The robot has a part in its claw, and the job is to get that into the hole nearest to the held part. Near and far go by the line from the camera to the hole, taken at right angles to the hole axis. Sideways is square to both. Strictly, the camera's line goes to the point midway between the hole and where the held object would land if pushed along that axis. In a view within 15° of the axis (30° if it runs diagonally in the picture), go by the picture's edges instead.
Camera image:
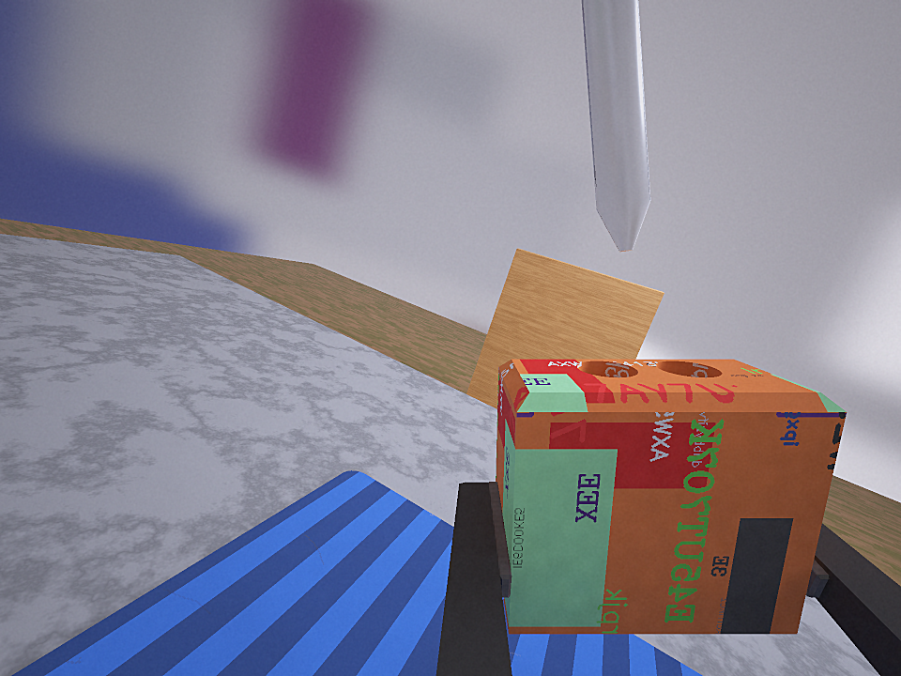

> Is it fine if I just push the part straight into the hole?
Not yet. Tilt the part's rear end 8° to the right and 5° toward the viewer, pivoting on its leading end. Move the part 1 mm to the left. Then push it straight in.
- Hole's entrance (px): x=606, y=368
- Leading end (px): x=626, y=250
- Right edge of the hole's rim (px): x=638, y=372
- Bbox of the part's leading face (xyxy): [619, 249, 632, 251]
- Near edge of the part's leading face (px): x=626, y=250
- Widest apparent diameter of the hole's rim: 61 px
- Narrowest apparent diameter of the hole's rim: 15 px
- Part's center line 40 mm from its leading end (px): x=610, y=15
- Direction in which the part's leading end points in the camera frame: [0.10, 0.99, 0.07]
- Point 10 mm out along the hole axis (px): x=611, y=317
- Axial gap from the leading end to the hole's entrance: 22 mm
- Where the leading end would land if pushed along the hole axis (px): x=615, y=369
